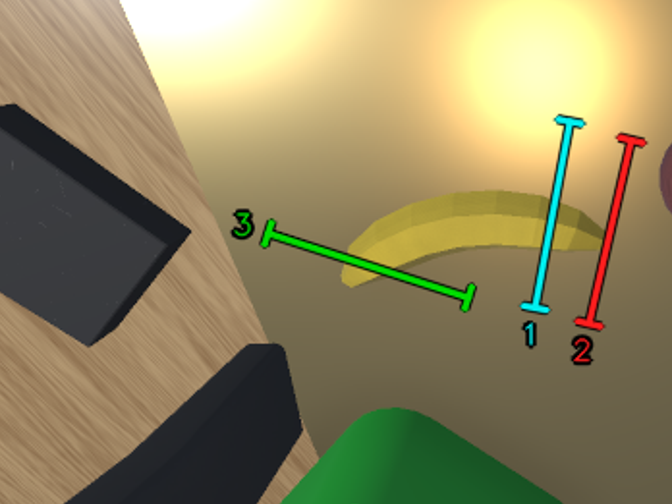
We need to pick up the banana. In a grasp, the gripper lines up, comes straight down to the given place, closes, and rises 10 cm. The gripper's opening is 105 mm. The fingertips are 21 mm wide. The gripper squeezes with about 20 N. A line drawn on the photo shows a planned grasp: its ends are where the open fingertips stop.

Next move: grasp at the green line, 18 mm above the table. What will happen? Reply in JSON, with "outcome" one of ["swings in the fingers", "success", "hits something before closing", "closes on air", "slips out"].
{"outcome": "slips out"}
